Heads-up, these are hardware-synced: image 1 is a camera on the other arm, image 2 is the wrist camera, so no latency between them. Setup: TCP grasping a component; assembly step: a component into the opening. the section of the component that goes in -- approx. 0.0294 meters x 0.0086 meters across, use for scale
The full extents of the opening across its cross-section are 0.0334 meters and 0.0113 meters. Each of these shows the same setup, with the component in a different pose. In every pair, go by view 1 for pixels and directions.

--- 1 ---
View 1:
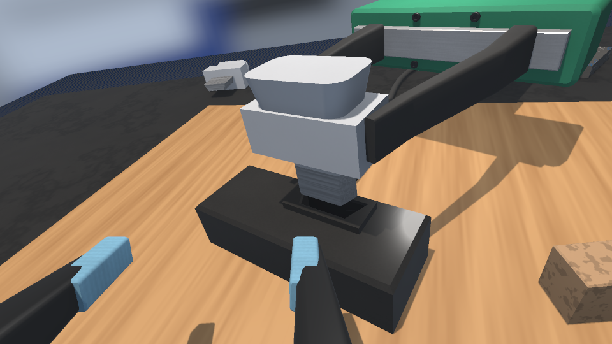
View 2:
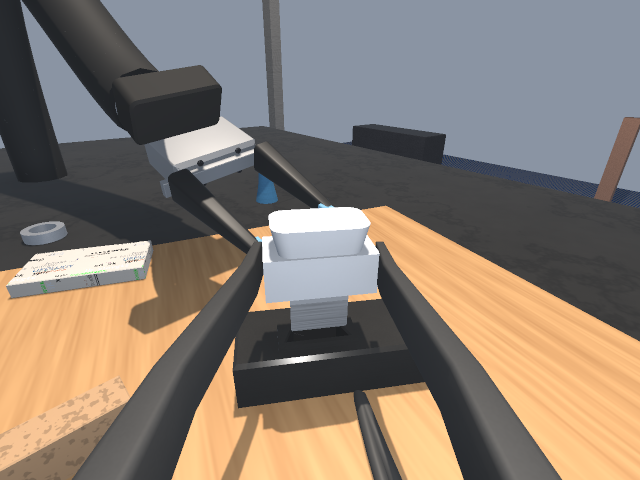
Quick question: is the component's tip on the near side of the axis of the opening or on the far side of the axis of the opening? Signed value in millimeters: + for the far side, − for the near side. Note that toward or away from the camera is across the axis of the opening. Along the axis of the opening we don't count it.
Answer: 0
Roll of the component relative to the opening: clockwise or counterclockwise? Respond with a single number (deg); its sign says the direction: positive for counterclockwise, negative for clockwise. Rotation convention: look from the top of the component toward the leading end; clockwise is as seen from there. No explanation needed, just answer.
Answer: 0.0
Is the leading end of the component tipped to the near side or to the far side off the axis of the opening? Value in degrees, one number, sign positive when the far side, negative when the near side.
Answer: -0.1
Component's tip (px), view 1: (325, 194)
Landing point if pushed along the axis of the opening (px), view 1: (326, 202)

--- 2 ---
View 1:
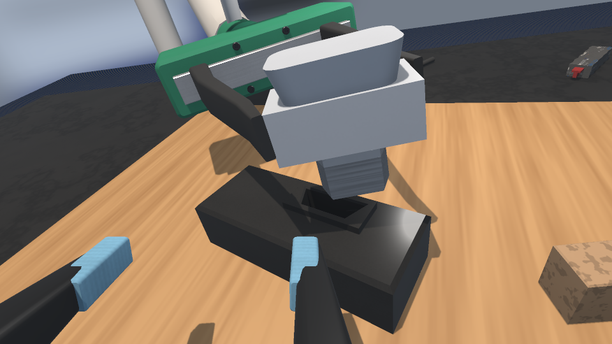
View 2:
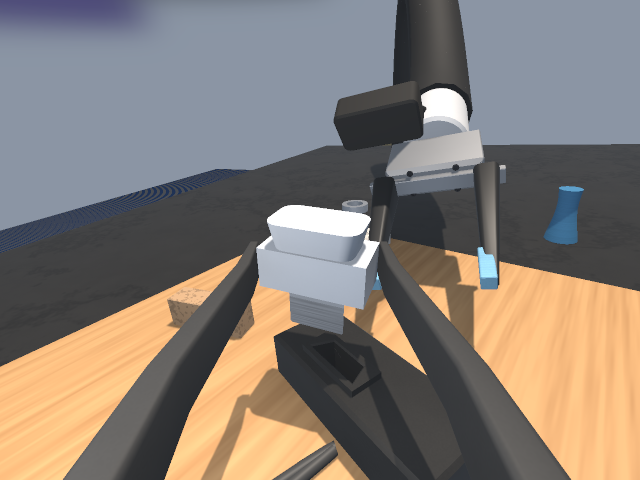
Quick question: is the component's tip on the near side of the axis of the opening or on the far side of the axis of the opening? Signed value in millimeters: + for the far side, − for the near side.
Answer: -8
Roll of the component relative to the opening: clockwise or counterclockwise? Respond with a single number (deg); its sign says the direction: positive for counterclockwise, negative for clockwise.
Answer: 33.6
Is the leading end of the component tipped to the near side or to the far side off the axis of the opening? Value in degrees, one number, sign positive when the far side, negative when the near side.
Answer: -1.7
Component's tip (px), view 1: (357, 189)
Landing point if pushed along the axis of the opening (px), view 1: (358, 210)
